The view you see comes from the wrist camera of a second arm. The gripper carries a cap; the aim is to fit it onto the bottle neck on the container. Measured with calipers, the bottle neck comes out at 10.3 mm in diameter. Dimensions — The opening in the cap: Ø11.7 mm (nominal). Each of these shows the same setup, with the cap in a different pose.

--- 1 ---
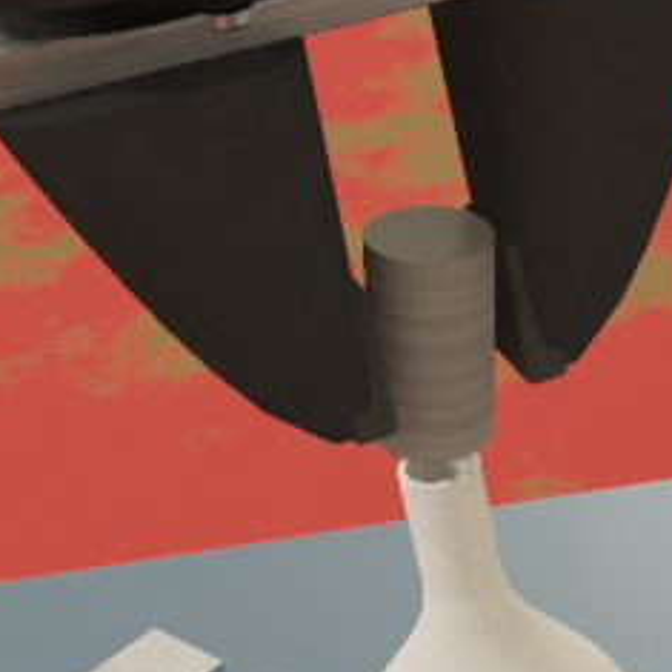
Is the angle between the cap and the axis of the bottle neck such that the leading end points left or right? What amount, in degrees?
9 deg left
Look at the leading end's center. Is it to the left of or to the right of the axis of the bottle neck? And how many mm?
0.3 mm right
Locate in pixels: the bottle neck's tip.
(438, 463)

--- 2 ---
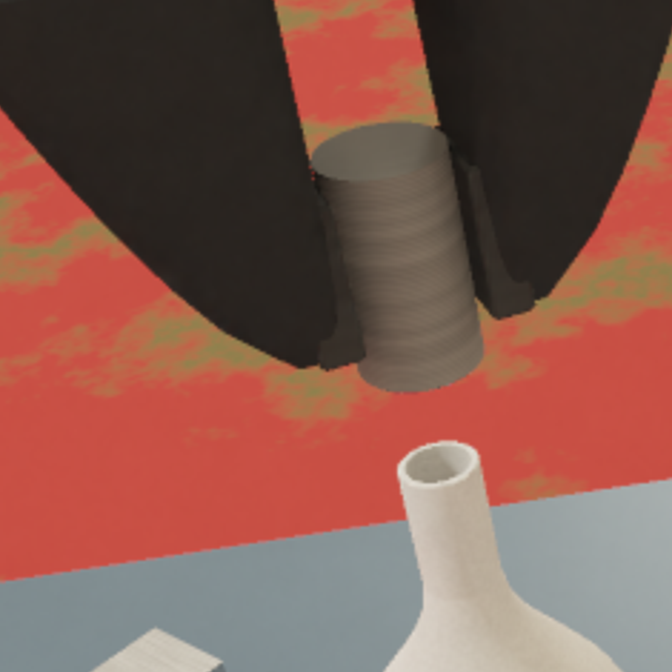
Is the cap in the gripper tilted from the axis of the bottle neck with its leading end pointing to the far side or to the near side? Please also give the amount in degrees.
1 deg to the far side
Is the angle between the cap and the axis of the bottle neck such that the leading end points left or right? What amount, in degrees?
0 deg
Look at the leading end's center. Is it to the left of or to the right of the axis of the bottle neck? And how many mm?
0.7 mm right
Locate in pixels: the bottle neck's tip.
(438, 463)

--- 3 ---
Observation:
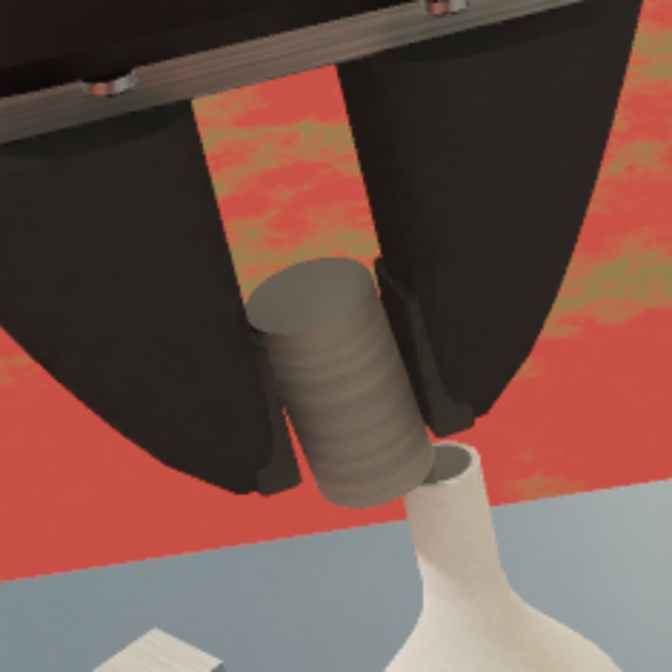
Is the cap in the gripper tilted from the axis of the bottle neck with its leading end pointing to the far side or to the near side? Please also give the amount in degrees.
5 deg to the far side
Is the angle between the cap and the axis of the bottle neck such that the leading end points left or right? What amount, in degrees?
6 deg right
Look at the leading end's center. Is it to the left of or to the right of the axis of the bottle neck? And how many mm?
7.5 mm left
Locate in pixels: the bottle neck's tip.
(438, 463)

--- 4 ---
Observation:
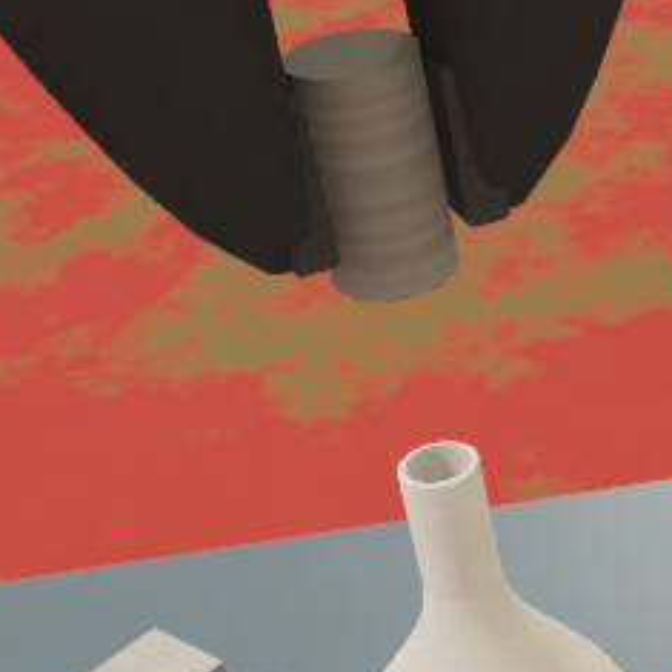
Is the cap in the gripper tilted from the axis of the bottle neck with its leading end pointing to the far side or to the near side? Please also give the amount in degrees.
0 deg
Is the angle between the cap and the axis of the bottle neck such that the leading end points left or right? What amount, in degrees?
0 deg
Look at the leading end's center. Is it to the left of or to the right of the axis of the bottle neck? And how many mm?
0.0 mm
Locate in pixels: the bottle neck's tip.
(438, 463)

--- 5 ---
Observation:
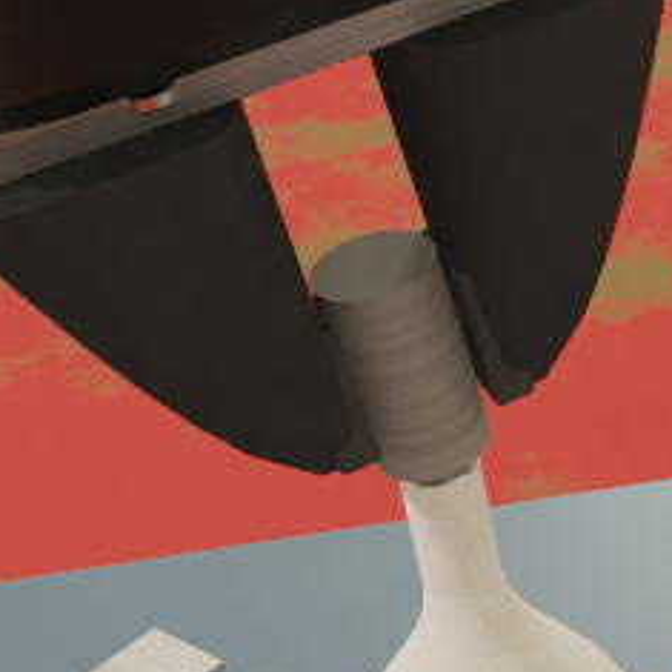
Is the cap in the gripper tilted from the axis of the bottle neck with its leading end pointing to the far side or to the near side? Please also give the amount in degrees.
4 deg to the far side
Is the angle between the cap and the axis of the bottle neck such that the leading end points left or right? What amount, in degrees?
5 deg right
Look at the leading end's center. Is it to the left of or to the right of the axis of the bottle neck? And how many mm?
0.0 mm
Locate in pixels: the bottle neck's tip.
(438, 463)

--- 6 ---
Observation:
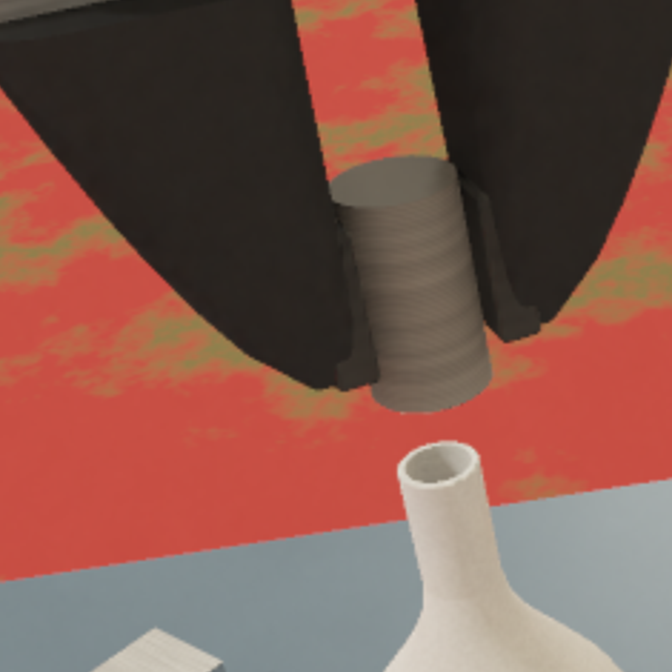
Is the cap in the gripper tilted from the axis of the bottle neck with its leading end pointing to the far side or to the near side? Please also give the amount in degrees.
2 deg to the near side
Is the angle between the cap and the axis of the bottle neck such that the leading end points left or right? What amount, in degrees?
0 deg
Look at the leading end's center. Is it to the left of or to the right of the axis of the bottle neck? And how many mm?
1.4 mm right
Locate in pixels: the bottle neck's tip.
(438, 463)

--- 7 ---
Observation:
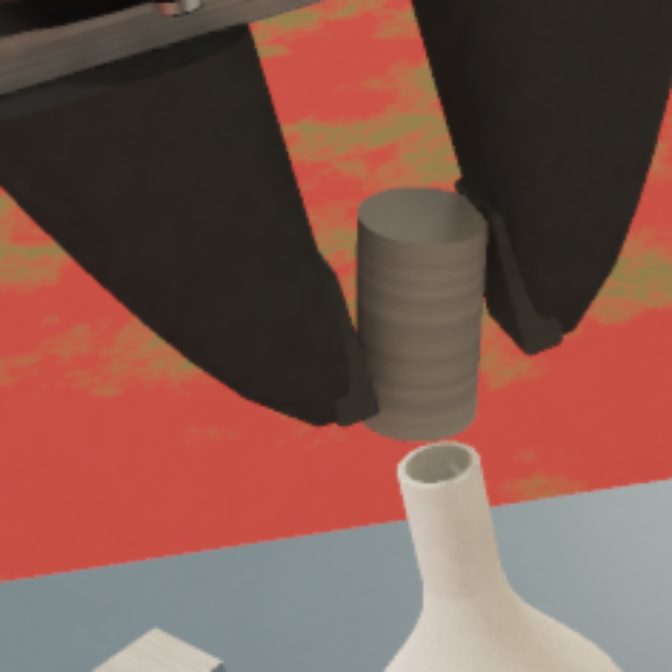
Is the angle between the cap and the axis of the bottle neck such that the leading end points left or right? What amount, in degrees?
12 deg left
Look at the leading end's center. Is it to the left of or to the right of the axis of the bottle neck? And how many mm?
1.3 mm left
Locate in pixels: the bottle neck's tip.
(438, 463)

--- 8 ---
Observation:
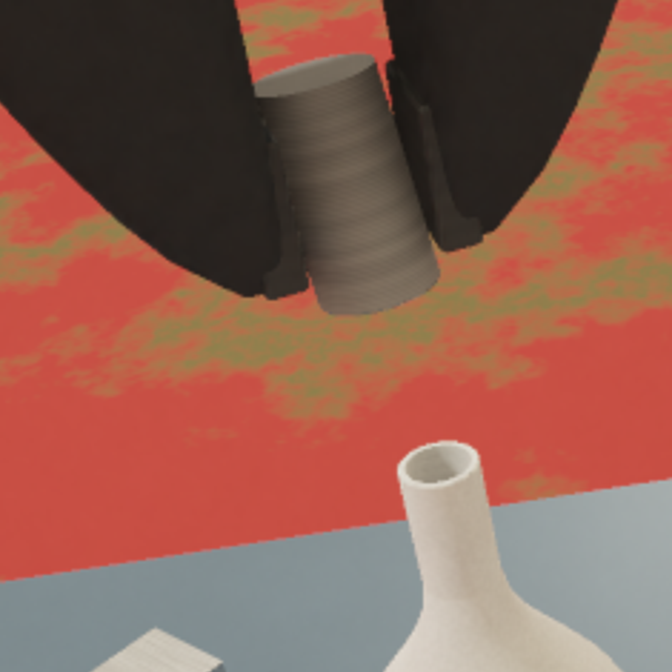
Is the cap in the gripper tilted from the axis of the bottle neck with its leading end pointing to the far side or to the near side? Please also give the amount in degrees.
8 deg to the near side
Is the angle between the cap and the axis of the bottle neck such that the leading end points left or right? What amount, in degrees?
5 deg right
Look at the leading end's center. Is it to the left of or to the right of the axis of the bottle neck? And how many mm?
2.3 mm left
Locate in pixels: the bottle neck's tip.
(438, 463)
